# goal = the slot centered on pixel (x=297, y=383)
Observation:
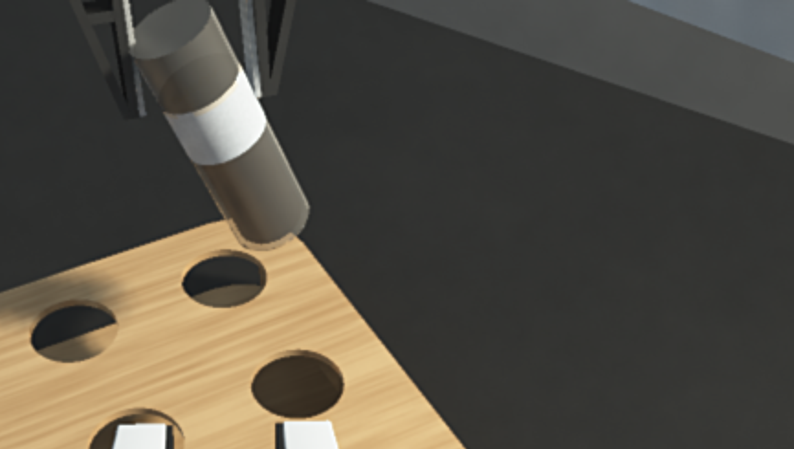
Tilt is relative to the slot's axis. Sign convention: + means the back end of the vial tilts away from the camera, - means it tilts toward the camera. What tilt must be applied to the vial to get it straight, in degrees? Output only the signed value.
+2
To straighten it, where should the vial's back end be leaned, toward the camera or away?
It should be leaned away from the camera.
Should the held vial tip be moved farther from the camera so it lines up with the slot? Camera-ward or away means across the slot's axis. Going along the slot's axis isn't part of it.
No
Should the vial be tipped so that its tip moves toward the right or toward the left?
Its tip should move toward the left.
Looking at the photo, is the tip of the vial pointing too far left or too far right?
It's pointing too far right.
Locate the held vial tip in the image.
(273, 224)
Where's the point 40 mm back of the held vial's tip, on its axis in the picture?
(179, 47)
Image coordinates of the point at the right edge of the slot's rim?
(344, 382)
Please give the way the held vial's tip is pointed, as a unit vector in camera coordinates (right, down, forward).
[0.39, 0.57, 0.72]
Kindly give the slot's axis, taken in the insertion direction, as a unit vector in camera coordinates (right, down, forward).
[0.03, 0.64, 0.77]
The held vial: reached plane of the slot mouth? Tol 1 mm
No
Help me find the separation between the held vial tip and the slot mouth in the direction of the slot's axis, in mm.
26.7 mm
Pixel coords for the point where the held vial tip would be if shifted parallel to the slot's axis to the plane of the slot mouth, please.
(275, 327)
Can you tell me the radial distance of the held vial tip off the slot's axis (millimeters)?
15.8 mm
